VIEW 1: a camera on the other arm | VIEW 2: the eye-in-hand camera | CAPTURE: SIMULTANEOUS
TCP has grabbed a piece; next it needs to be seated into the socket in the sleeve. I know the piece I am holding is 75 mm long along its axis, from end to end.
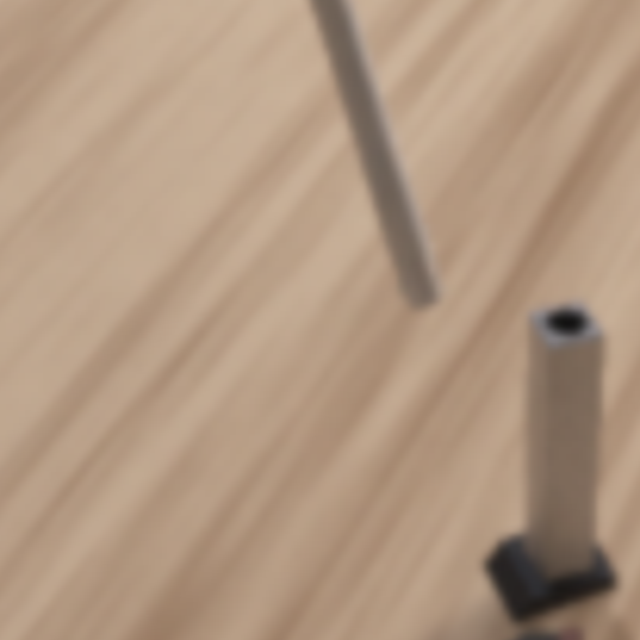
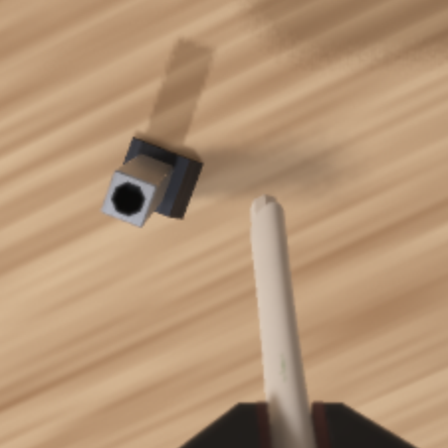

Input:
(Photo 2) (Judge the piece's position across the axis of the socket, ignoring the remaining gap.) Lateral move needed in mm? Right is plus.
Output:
-26 mm
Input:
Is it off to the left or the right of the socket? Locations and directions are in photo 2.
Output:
right
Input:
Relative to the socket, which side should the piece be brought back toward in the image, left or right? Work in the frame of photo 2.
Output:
Left
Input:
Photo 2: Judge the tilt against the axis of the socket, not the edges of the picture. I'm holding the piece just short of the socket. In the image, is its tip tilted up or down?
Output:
Up
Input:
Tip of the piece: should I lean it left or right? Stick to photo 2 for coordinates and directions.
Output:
Right.
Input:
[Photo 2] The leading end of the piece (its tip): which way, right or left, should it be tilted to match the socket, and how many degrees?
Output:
Right, 2.6°
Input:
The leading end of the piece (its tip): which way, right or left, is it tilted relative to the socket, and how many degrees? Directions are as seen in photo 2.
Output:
Left, 2.6°
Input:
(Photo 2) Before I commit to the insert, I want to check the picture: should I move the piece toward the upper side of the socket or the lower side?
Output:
Move it toward the lower side in the picture.
